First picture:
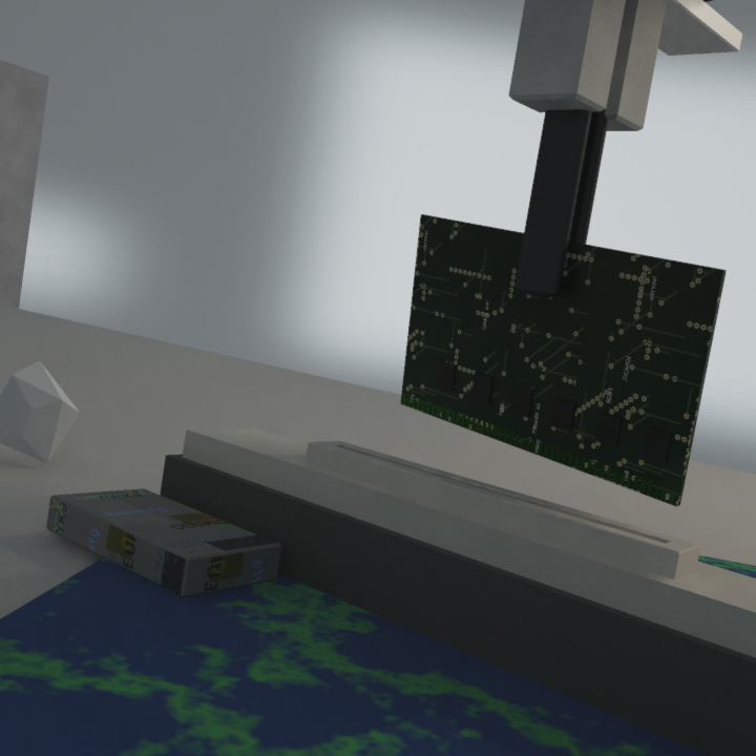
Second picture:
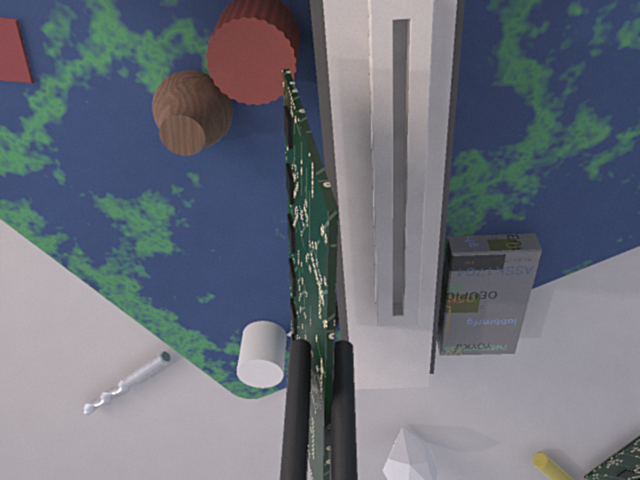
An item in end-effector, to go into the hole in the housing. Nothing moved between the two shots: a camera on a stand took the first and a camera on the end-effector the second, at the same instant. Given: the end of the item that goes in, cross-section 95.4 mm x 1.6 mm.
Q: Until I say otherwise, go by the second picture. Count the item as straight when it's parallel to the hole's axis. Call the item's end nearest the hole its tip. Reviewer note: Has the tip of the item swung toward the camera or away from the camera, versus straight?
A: The tip has swung 4° away from the camera.

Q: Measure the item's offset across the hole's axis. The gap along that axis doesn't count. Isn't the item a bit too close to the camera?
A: No

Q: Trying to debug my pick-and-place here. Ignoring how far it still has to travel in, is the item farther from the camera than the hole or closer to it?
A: Farther

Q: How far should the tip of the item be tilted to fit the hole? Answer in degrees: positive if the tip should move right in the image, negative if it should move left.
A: +11°

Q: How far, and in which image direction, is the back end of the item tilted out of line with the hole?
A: 11° to the right

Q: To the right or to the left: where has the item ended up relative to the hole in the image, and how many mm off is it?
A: To the left, 30.5 mm

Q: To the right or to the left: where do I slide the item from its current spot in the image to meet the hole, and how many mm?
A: To the right, 30.5 mm

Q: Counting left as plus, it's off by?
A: 30.5 mm

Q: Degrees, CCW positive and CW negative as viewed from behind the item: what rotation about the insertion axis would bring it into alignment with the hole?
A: 5°

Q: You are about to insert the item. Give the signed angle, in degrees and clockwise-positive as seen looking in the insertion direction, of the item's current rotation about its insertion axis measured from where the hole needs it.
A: +5°

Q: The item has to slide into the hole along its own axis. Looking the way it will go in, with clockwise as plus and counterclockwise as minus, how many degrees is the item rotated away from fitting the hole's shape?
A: +5°
